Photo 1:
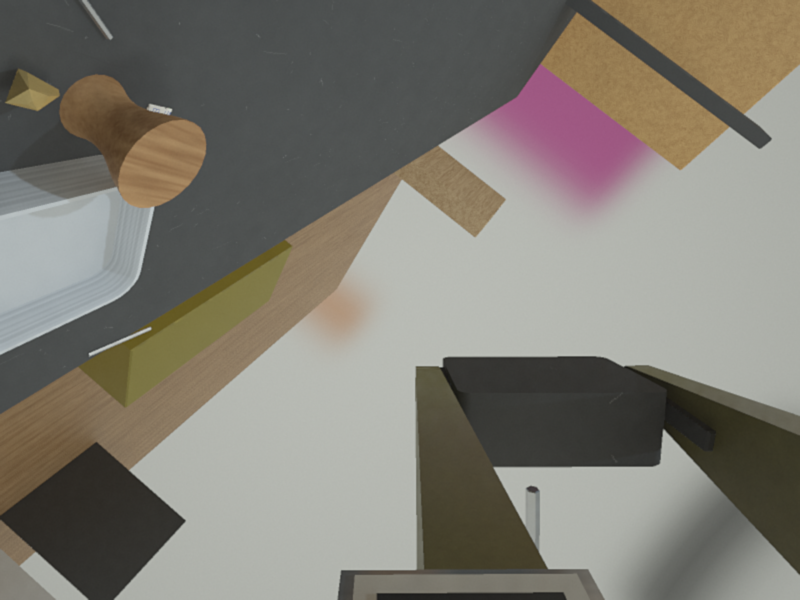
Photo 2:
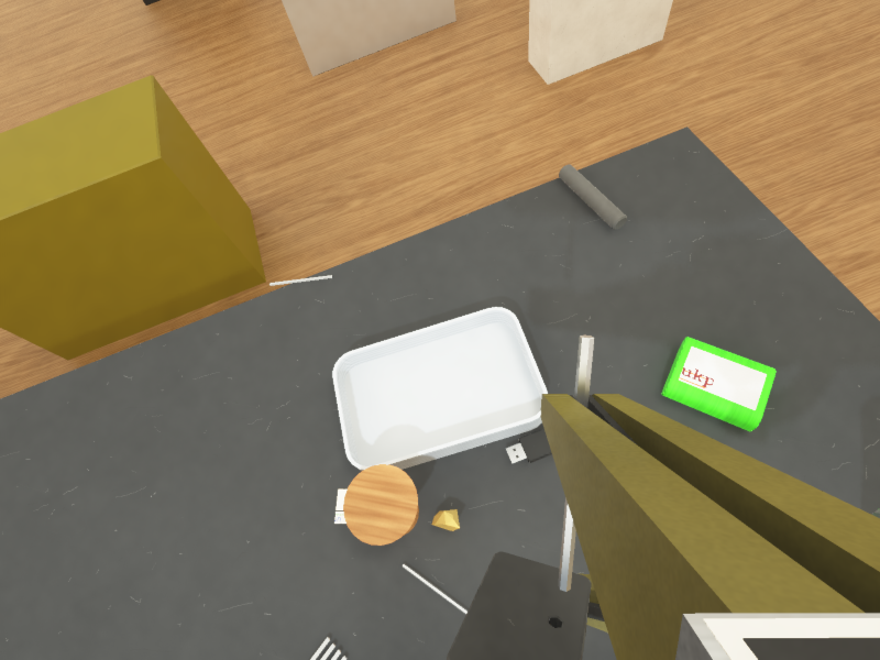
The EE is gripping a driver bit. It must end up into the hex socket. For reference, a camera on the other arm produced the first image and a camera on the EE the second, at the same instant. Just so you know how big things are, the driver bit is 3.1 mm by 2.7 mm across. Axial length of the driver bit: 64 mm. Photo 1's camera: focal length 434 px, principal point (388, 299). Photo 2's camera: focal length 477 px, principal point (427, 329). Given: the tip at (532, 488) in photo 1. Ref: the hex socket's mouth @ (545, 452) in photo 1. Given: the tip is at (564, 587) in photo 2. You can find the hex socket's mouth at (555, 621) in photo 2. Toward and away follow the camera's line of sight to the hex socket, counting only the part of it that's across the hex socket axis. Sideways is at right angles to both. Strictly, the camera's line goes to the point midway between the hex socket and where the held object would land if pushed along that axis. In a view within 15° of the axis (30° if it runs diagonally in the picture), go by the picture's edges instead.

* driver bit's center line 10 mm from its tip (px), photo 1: (532, 530)
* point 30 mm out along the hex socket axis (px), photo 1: (538, 577)
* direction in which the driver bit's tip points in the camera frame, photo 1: [-0.04, -0.99, -0.14]
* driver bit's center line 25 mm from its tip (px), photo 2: (572, 497)
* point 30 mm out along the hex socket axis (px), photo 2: (566, 511)
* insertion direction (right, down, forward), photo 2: [-0.03, 0.98, 0.20]
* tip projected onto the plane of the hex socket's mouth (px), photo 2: (561, 615)
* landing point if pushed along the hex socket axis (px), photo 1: (534, 454)

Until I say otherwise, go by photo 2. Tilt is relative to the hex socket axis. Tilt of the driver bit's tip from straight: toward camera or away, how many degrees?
Away, 2.1°

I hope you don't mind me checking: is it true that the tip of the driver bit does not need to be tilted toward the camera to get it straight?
No

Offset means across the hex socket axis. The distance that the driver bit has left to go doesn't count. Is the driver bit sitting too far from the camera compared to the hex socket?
Yes

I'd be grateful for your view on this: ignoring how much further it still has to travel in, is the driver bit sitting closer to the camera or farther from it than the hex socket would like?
farther

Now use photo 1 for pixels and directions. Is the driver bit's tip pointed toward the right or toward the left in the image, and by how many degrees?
Toward the left, 2.0°

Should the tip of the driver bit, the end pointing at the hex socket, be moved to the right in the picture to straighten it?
Yes

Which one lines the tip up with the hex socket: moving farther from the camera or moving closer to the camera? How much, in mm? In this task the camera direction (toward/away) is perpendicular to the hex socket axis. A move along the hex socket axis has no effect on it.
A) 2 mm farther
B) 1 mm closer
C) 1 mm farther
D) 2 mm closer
A

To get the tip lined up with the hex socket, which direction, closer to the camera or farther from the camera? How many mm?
2 mm farther
